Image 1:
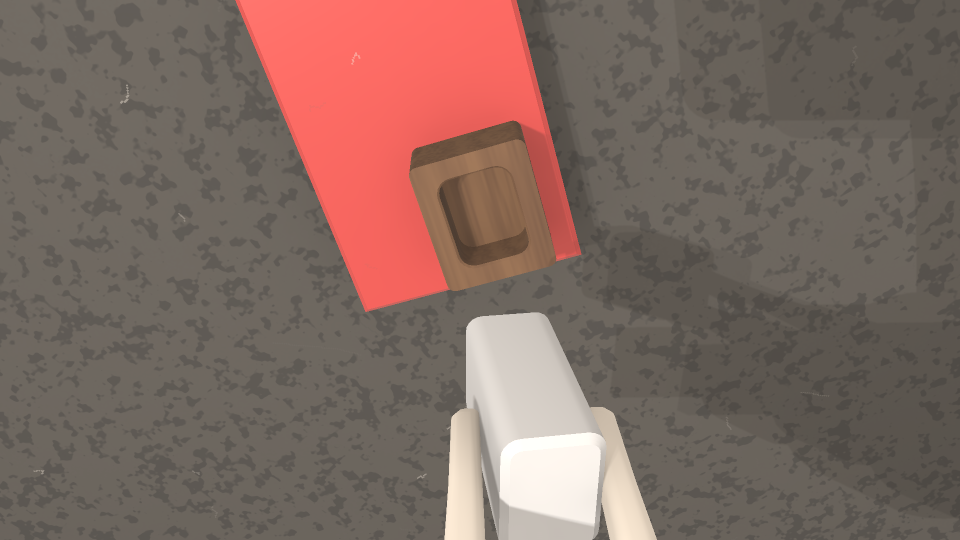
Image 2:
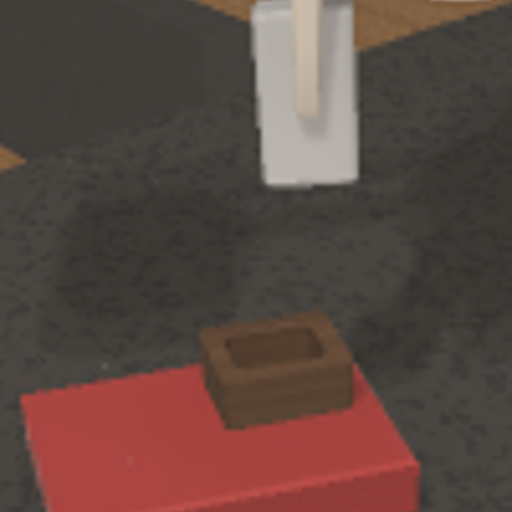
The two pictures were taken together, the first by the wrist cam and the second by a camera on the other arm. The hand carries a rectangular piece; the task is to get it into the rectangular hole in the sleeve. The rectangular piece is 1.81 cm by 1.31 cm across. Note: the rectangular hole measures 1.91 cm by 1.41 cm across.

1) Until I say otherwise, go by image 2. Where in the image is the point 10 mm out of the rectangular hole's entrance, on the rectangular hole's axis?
(273, 303)

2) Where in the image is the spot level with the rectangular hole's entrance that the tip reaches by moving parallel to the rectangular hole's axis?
(314, 339)

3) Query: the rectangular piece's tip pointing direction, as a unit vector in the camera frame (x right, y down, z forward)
[0.06, 0.86, 0.51]

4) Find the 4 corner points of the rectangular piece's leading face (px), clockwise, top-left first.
(270, 169), (352, 165), (354, 183), (269, 188)

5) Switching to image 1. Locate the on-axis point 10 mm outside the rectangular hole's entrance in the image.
(486, 241)

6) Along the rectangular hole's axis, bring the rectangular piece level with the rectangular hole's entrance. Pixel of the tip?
(495, 255)

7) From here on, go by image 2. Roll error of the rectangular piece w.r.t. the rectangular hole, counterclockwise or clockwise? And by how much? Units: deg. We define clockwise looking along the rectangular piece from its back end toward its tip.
16.5° clockwise

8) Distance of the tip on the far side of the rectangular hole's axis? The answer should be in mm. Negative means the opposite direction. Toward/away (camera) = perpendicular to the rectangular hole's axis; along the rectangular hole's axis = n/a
+2.1

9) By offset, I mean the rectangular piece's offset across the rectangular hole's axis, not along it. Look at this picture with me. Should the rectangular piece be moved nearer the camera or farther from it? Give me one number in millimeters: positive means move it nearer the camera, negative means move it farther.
+2.1 mm

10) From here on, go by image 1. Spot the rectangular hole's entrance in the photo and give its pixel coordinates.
(484, 218)

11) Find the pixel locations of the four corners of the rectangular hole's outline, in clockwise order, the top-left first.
(435, 184), (507, 164), (532, 251), (463, 269)

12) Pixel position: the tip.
(506, 361)

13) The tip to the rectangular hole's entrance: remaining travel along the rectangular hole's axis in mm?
36.3 mm

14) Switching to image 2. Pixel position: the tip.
(311, 176)

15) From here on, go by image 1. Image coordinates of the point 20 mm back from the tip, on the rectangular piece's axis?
(532, 439)

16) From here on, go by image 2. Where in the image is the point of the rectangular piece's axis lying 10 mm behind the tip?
(308, 124)

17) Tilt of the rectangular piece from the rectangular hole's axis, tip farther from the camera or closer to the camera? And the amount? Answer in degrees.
7.0° closer

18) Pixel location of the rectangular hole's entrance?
(275, 346)

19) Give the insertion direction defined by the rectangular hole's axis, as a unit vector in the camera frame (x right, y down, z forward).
[0.02, 0.79, 0.61]
